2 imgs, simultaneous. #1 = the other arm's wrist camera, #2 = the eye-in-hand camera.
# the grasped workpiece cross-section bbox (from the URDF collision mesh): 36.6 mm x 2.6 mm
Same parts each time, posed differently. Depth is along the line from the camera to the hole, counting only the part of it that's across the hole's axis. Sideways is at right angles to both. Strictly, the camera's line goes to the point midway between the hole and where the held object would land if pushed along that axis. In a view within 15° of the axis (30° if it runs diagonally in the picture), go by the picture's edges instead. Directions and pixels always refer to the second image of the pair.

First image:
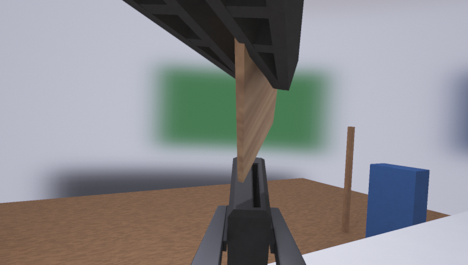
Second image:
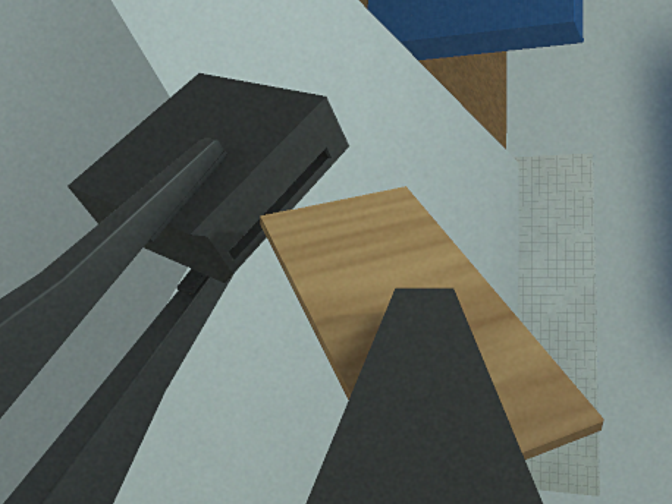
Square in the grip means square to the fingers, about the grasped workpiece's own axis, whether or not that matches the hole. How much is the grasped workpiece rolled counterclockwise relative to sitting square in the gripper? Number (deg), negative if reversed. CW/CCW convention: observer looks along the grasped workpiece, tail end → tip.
2.4
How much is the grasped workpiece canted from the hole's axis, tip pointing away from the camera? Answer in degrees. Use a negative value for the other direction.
17.6
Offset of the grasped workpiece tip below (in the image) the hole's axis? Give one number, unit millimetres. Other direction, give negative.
-3.3
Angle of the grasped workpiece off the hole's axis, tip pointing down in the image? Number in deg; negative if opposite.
-23.1
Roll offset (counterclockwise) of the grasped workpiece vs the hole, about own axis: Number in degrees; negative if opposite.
-22.5
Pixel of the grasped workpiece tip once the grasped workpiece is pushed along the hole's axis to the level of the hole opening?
(292, 191)
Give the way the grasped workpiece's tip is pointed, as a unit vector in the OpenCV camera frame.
[-0.43, -0.47, 0.77]

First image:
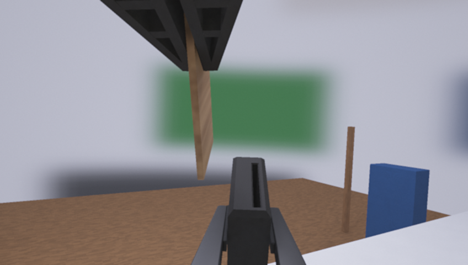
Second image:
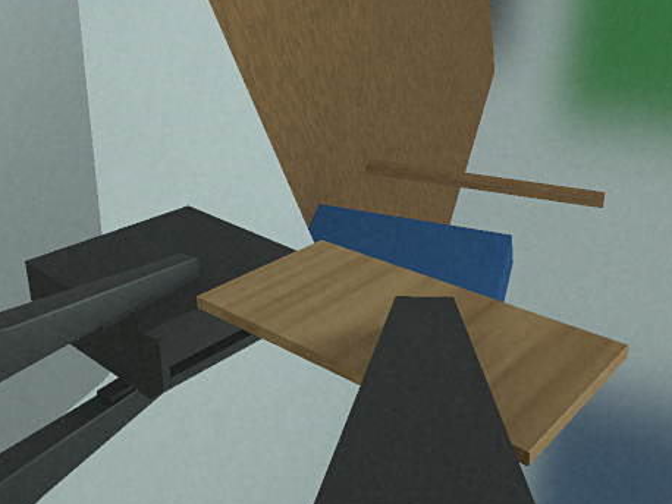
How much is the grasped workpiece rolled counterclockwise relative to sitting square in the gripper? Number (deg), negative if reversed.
0.0
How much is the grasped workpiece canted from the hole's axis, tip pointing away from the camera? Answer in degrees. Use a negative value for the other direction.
1.6
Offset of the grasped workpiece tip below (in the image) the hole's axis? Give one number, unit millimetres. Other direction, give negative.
-16.8
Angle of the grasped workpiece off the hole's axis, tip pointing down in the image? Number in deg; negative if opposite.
1.7
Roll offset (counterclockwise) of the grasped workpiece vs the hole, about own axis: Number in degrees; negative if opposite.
0.0
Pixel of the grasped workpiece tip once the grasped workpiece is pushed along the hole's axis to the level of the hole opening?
(230, 255)
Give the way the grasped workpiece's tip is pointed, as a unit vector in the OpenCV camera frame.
[-0.79, -0.18, 0.58]

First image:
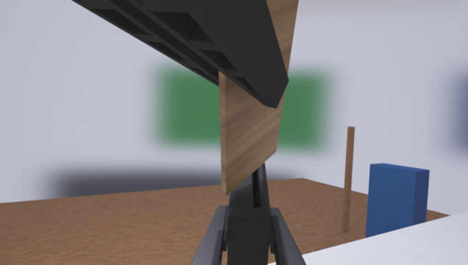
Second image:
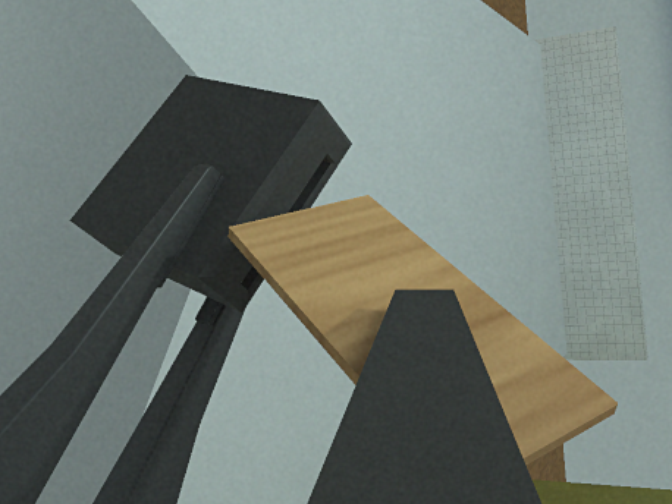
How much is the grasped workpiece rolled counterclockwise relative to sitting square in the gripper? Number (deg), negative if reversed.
-1.5
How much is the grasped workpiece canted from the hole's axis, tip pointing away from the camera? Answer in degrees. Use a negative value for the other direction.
6.2
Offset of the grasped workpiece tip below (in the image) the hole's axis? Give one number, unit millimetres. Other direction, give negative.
-2.5
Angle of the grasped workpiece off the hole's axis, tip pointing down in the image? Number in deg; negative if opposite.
-17.7
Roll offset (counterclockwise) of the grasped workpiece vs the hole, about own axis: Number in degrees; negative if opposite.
-39.2
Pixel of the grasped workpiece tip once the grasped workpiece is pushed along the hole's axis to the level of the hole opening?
(287, 209)
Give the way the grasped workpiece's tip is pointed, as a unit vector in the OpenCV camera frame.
[-0.60, -0.43, 0.67]

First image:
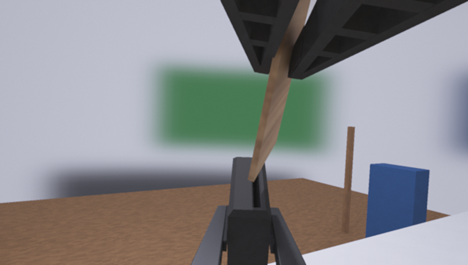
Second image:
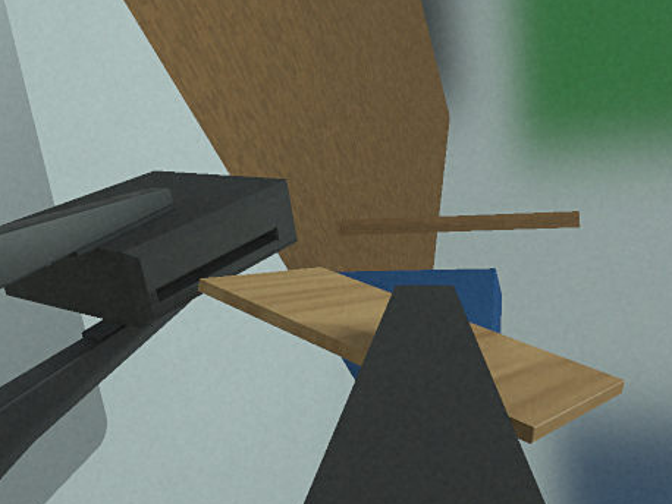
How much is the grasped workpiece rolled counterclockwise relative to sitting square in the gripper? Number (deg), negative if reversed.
-17.1
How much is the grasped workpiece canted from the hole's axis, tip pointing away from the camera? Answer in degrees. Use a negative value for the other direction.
1.3
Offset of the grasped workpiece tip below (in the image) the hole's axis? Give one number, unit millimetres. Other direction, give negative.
1.8
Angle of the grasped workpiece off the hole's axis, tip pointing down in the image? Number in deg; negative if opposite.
-9.1
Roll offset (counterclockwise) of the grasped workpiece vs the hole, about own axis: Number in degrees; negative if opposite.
-18.8
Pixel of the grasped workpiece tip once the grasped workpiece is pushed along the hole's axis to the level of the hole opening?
(229, 271)
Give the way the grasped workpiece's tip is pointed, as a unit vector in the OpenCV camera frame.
[-0.79, -0.18, 0.58]

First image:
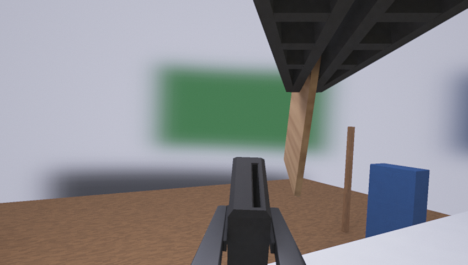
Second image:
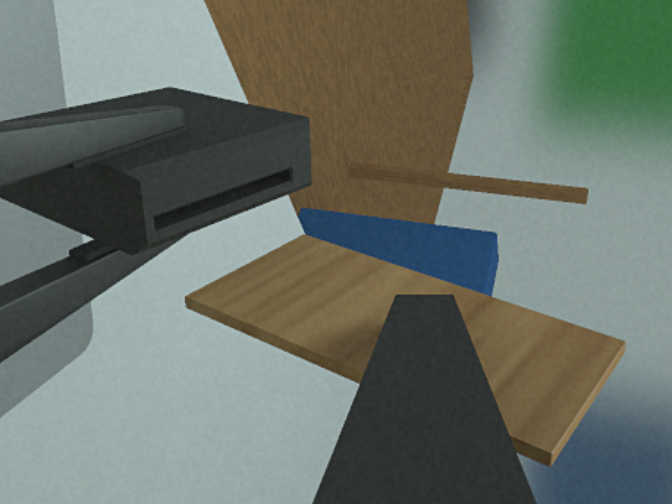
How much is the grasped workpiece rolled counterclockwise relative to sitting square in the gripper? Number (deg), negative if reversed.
0.2
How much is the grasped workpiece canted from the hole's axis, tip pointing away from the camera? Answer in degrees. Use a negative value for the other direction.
-4.4
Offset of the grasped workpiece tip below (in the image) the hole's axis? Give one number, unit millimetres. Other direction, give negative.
12.6
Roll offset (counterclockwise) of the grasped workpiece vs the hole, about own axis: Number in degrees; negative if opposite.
0.0
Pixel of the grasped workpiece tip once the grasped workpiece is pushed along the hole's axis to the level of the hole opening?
(238, 263)
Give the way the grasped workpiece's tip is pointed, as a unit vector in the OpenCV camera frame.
[-0.85, -0.21, 0.49]

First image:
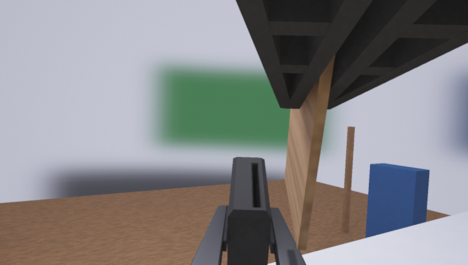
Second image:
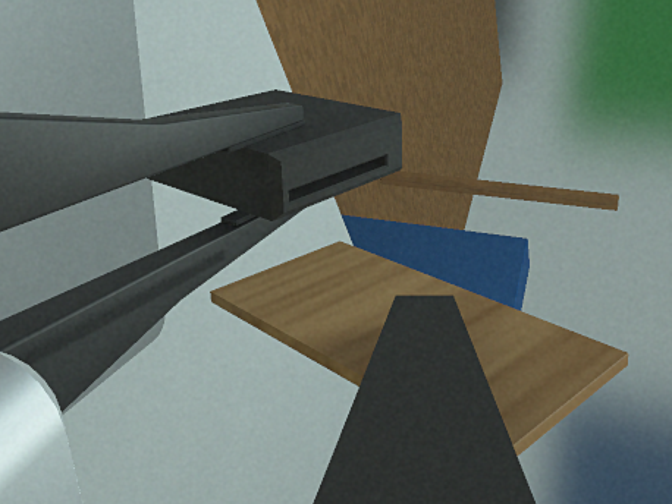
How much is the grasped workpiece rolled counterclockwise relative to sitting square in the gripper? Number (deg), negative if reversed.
0.1
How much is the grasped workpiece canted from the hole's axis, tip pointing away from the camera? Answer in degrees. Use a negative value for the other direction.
5.9
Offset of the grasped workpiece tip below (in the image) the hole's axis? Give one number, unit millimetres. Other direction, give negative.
26.2
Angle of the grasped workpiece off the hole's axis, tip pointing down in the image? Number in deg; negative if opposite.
-1.7
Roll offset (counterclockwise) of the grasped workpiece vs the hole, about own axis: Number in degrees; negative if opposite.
0.0
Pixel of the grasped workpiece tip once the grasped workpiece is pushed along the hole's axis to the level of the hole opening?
(254, 259)
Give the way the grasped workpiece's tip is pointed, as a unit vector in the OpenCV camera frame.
[-0.72, -0.18, 0.67]
